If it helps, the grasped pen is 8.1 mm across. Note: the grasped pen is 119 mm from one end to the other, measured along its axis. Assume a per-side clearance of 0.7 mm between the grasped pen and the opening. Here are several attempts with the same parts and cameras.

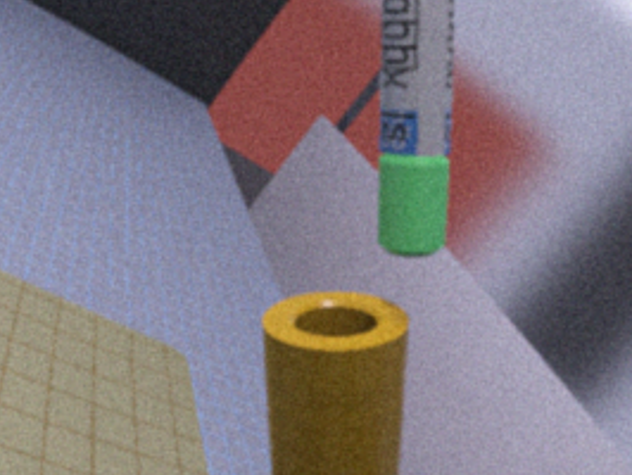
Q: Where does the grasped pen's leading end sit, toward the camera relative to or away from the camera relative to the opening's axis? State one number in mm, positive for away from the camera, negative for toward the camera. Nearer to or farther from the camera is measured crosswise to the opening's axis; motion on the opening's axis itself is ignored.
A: +6.3

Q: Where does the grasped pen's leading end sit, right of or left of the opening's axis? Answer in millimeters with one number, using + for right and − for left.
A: +8.5

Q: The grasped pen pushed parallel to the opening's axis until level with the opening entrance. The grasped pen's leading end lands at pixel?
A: (408, 299)

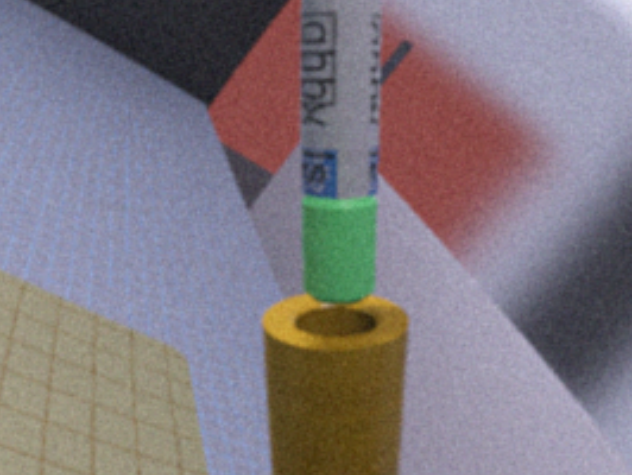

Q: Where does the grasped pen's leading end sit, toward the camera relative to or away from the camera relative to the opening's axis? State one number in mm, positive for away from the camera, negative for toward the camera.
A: +0.1

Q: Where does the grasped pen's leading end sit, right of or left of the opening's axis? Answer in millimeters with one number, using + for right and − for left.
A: +0.4

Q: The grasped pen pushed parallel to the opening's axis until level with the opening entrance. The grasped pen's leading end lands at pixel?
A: (338, 317)

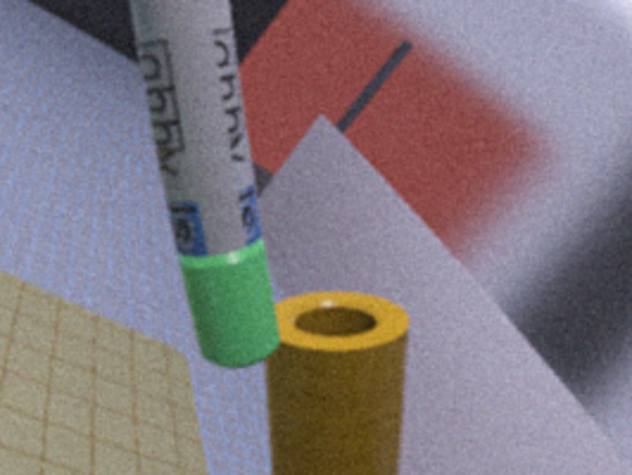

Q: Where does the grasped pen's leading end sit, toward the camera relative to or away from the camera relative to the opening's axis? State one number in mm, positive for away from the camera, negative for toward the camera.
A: -9.4

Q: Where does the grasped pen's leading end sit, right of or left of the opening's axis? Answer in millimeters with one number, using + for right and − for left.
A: -10.0

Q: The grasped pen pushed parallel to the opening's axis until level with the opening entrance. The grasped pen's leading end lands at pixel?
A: (242, 357)

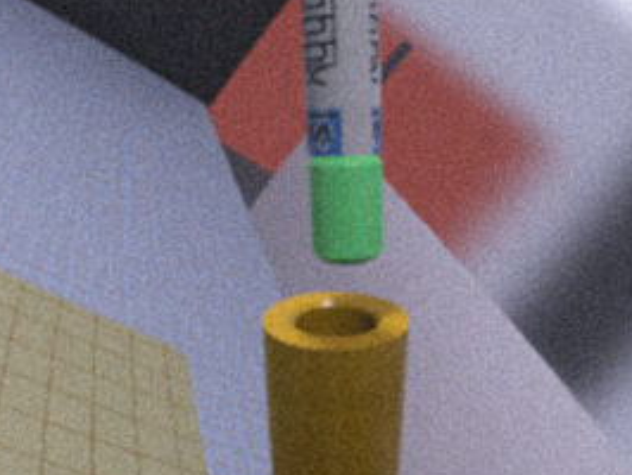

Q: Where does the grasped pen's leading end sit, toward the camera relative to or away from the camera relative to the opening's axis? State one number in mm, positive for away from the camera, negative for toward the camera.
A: +2.0

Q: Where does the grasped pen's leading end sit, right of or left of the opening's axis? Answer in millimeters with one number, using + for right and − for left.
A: +1.4

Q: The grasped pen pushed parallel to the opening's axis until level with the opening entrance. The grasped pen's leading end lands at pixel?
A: (347, 310)

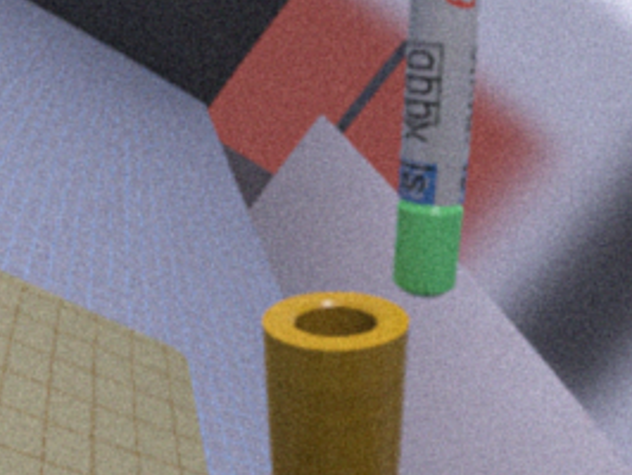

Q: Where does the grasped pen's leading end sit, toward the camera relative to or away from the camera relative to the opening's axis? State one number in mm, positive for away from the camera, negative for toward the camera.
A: +9.7

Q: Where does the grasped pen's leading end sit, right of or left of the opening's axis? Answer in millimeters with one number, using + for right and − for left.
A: +10.4

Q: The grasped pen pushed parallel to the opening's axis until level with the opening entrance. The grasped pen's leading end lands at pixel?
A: (423, 290)

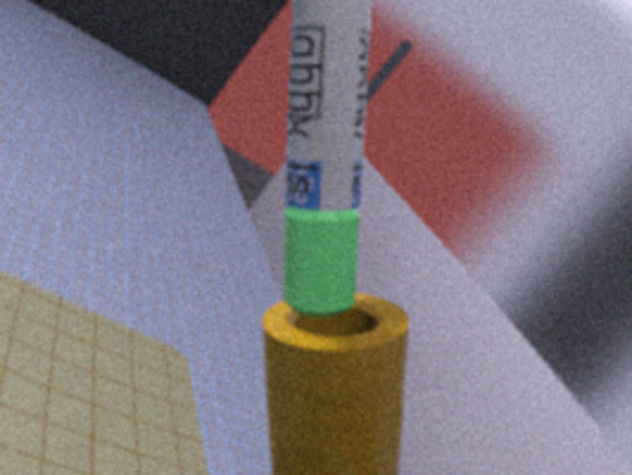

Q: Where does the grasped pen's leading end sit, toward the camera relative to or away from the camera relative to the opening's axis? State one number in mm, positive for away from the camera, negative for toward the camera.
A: +0.1

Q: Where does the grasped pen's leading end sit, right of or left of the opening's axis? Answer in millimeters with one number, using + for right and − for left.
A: -1.9

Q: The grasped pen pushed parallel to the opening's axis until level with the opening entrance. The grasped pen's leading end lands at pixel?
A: (319, 317)

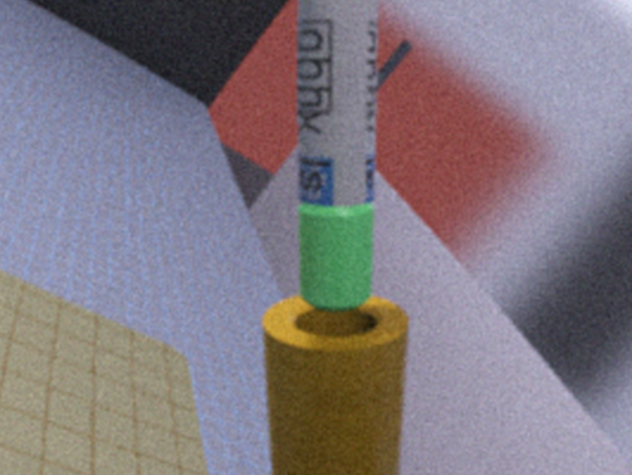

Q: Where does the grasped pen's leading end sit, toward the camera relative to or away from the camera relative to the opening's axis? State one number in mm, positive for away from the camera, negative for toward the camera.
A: 0.0

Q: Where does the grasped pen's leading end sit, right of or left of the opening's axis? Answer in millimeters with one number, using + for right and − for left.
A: 0.0

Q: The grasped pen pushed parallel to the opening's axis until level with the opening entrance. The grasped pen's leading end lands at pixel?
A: (335, 317)

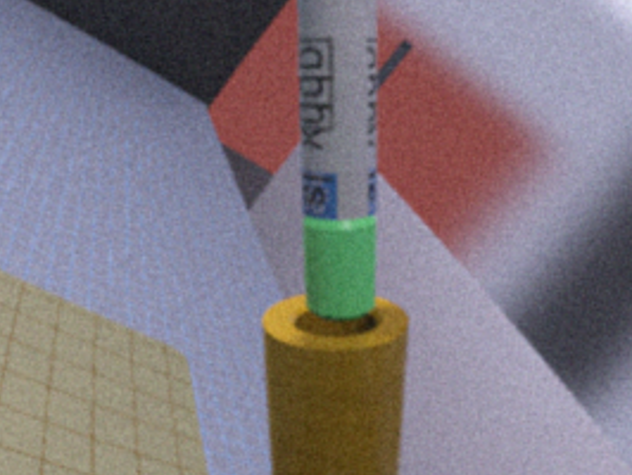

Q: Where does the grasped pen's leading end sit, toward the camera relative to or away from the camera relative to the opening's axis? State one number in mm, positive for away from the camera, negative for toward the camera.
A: +1.5

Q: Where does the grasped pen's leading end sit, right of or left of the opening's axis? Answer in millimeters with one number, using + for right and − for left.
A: +0.6

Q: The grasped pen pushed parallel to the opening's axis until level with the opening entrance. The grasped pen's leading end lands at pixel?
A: (340, 312)
